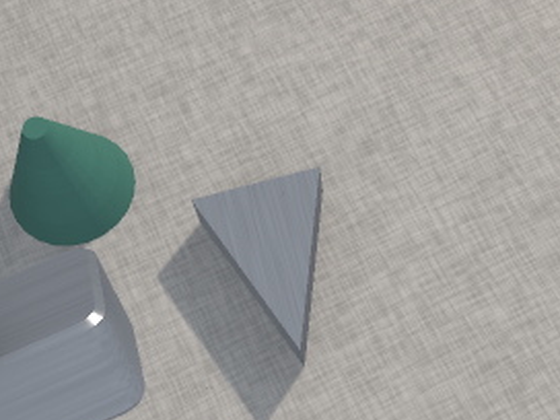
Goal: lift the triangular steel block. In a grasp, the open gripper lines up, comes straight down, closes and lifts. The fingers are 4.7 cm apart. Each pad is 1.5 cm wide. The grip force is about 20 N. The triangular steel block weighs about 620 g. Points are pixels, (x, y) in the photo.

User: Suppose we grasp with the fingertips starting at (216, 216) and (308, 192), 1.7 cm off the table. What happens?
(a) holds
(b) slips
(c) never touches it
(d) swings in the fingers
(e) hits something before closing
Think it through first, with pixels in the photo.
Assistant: Way in: a finger hits the triangular steel block at (310, 195).
Answer: e
